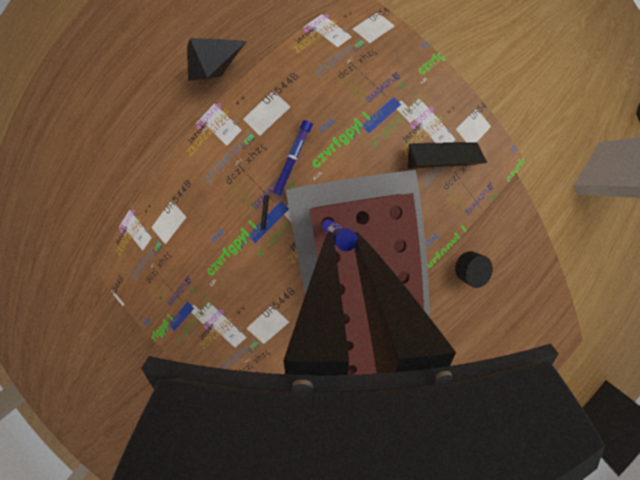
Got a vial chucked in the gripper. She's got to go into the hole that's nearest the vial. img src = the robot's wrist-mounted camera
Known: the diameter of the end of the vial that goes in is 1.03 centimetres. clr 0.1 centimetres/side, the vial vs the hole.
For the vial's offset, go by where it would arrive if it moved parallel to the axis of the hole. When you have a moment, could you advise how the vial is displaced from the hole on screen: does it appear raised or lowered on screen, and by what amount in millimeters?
Lowered, 1.4 mm

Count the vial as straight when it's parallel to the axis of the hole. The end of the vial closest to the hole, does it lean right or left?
It leans left.

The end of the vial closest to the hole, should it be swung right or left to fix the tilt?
It should be swung right.

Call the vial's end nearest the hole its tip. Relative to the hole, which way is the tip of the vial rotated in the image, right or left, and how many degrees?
Left, 6 degrees
